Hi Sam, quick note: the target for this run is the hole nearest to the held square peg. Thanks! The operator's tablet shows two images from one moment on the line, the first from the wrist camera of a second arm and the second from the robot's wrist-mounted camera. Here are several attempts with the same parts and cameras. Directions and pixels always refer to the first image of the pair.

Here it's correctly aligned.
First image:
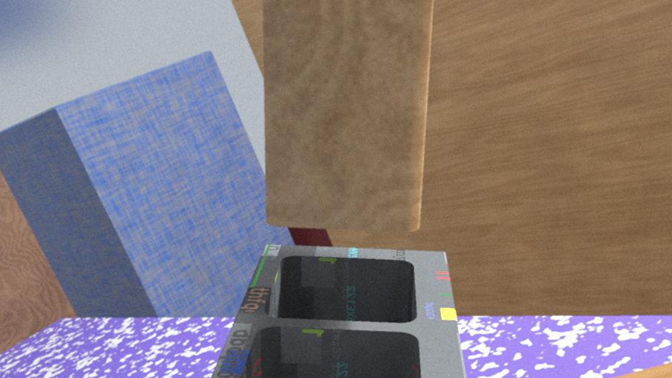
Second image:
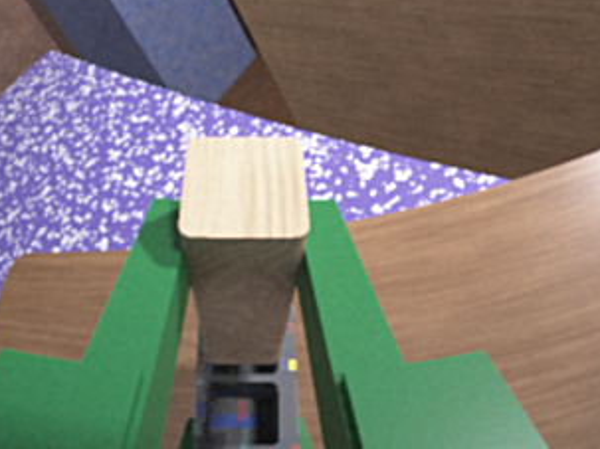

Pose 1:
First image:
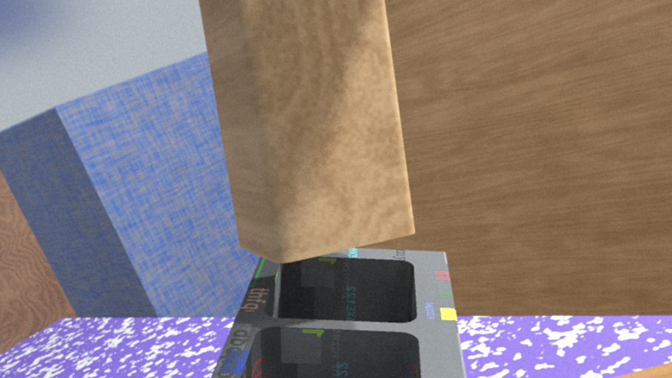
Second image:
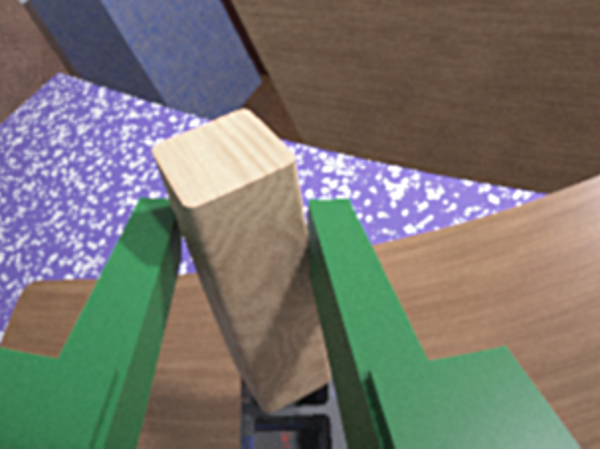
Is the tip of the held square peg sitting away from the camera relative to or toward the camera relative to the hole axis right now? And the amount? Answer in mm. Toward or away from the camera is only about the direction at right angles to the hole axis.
1.4 mm toward
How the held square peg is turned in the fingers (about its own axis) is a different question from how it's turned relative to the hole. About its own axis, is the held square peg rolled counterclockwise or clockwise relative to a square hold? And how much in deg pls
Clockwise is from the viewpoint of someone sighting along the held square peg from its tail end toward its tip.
26.3° counterclockwise
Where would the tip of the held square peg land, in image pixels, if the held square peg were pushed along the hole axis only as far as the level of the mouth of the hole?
x=323, y=289
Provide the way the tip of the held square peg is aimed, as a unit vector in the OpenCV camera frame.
[0.14, 0.98, 0.15]

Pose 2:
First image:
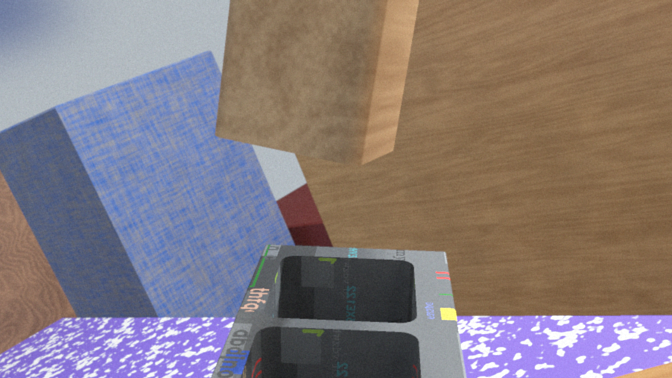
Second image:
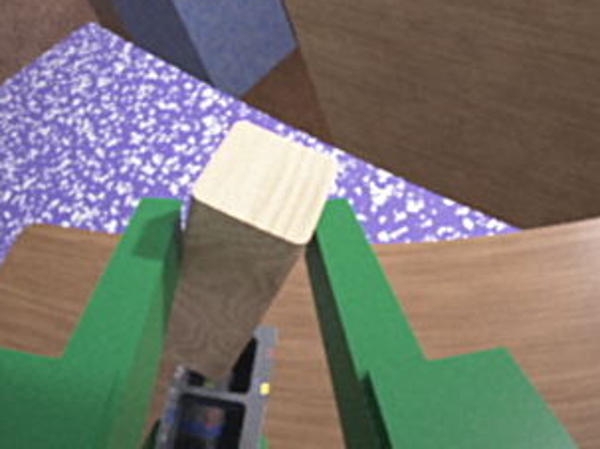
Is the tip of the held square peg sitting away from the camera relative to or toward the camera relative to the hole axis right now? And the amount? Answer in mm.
1.4 mm away
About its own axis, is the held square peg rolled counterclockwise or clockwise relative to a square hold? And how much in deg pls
22.8° clockwise
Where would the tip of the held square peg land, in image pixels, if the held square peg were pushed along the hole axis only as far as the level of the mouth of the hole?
x=308, y=282
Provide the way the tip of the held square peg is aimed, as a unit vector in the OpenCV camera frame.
[-0.16, 0.96, 0.23]

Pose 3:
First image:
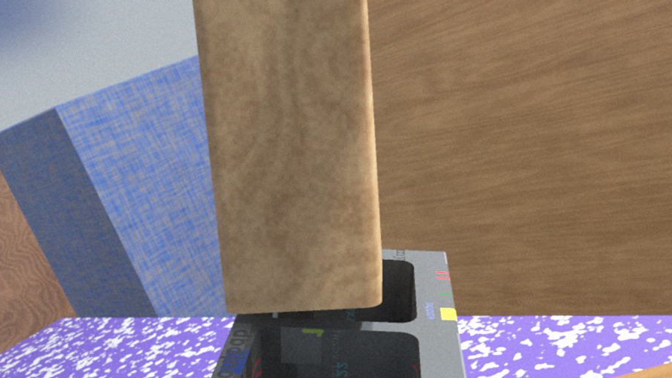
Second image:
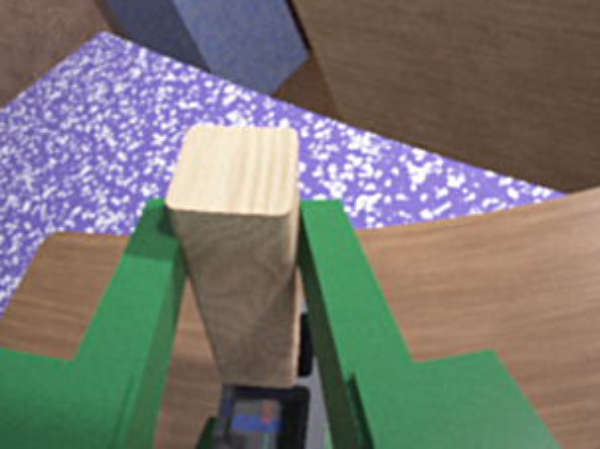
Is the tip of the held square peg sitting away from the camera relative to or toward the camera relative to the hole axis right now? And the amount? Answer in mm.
5.8 mm toward
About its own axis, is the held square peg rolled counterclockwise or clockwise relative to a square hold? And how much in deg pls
7.2° clockwise
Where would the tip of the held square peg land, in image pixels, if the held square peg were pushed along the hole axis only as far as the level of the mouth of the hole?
x=309, y=300
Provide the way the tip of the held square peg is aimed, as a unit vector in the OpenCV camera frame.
[0.06, 0.97, 0.23]

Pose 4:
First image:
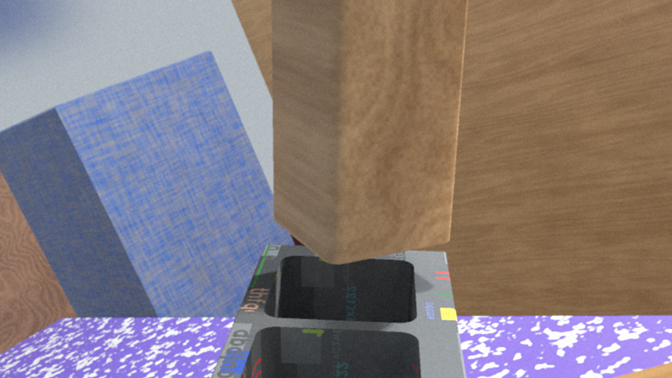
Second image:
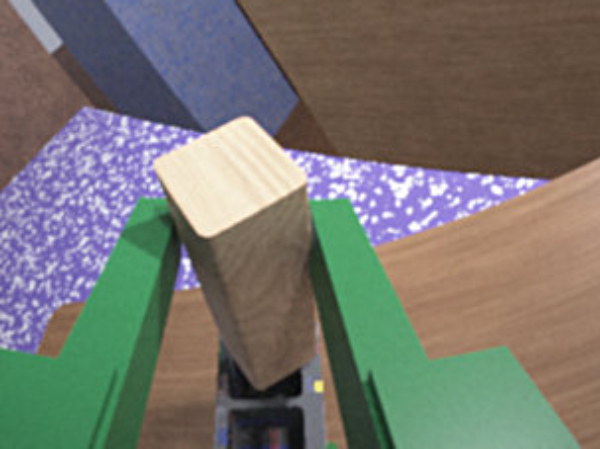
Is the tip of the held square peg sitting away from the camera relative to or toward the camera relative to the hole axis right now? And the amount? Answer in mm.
4.5 mm away
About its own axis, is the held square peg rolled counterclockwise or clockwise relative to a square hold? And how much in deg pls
31.5° counterclockwise
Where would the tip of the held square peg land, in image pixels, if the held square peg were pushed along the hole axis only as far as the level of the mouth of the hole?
x=358, y=276
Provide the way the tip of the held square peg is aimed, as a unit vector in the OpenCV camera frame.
[-0.04, 0.94, 0.35]
